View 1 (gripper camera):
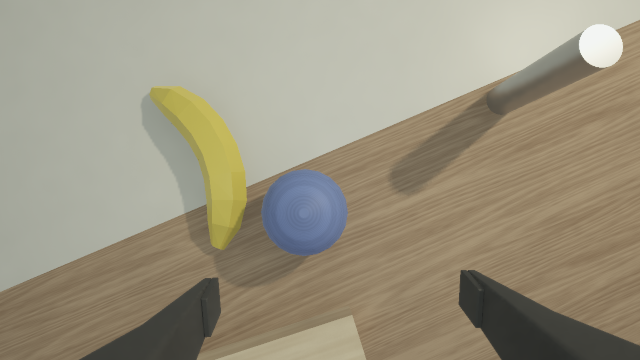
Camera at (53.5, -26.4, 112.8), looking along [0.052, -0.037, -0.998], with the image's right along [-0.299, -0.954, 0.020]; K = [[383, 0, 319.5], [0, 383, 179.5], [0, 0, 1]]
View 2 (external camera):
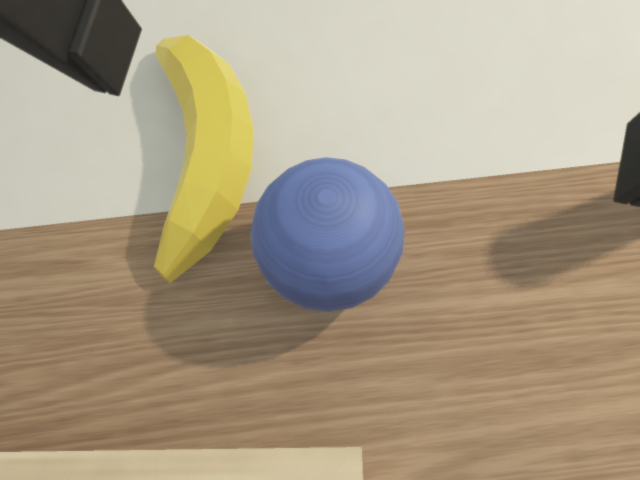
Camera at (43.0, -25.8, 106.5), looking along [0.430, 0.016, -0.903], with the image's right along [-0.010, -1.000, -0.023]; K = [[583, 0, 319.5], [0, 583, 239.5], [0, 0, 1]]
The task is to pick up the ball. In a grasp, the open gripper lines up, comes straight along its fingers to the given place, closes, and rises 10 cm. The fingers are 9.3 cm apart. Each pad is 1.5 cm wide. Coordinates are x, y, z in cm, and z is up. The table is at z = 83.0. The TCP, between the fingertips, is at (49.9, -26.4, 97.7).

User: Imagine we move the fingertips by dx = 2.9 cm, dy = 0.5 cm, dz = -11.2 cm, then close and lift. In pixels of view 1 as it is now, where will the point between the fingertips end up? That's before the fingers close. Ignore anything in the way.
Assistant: (308, 214)

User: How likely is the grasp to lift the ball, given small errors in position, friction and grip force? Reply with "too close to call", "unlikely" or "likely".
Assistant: likely

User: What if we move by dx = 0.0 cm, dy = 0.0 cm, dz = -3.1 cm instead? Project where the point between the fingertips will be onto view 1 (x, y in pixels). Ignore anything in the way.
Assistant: (334, 276)

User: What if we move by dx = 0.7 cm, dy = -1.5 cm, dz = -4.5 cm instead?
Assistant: (357, 249)
